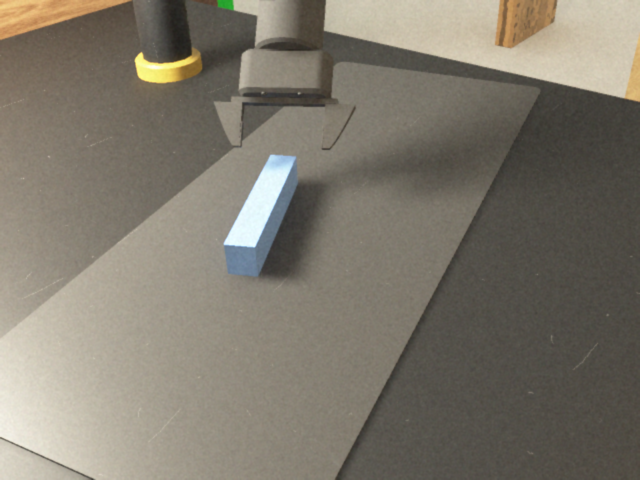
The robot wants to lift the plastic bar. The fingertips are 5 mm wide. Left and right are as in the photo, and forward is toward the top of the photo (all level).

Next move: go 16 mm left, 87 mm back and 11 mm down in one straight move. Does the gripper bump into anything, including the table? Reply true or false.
false
